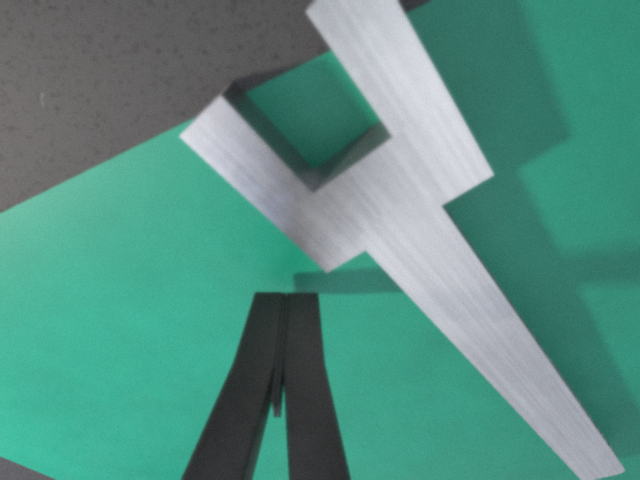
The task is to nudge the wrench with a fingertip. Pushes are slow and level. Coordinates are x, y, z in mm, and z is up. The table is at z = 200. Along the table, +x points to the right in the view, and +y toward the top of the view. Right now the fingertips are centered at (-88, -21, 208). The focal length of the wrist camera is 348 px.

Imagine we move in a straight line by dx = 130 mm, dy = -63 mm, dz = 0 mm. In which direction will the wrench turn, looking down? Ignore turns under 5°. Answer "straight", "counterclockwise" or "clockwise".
counterclockwise

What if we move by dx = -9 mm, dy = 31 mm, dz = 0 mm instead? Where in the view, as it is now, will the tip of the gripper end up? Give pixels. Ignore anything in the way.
(248, 230)
